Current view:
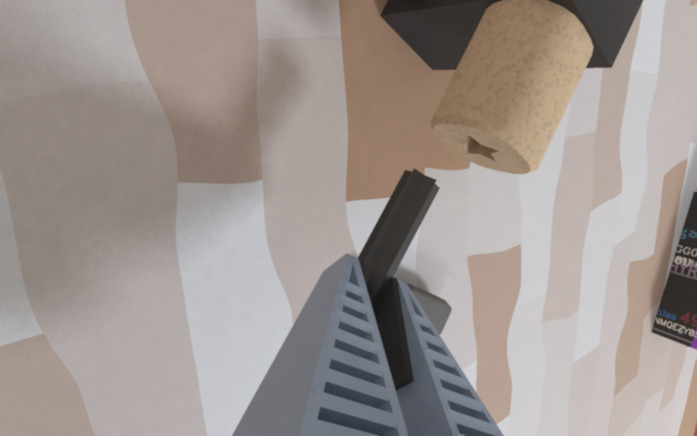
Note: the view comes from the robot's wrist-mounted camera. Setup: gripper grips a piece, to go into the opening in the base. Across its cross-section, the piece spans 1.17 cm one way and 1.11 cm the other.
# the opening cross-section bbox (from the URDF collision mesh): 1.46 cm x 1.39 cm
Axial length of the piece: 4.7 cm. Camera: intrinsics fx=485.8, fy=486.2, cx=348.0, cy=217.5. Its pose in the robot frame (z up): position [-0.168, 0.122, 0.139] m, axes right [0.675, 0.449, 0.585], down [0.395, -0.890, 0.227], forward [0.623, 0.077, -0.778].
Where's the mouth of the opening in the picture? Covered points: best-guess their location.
(476, 147)
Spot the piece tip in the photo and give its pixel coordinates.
(423, 177)
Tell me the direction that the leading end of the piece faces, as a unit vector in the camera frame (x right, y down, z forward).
[0.48, -0.87, 0.10]
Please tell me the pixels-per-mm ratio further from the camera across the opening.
1.2
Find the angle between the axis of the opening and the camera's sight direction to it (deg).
72 degrees
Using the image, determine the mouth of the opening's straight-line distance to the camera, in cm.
13.8 cm
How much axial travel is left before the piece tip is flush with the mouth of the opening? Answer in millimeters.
11.4 mm
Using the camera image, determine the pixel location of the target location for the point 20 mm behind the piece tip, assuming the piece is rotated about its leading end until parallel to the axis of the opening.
(393, 238)
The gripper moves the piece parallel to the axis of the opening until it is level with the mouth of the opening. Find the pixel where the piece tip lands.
(440, 143)
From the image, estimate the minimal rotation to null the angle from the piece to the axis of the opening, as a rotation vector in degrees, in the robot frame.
[0, 0, 2]
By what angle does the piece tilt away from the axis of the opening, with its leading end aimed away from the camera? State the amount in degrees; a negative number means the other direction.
2
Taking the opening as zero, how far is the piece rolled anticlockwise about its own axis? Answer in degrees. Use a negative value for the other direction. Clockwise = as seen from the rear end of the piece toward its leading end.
7
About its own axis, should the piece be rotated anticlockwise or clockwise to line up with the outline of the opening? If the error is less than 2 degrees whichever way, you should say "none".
clockwise
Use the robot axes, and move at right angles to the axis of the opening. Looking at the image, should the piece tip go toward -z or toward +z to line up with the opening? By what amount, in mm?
+z, 13.9 mm
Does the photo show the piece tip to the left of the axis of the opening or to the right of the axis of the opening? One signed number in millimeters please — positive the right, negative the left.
-9.7
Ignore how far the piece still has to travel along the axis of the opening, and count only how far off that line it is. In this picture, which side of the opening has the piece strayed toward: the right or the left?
It has strayed toward the left.
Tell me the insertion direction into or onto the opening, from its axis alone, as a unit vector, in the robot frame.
[0.00, 1.00, 0.00]
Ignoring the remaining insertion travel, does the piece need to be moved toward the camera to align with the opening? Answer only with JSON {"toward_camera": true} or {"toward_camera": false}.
{"toward_camera": true}
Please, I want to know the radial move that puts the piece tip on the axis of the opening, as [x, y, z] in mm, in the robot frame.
[-0.6, 0.0, 13.9]
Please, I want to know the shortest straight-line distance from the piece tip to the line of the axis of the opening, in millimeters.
13.9 mm
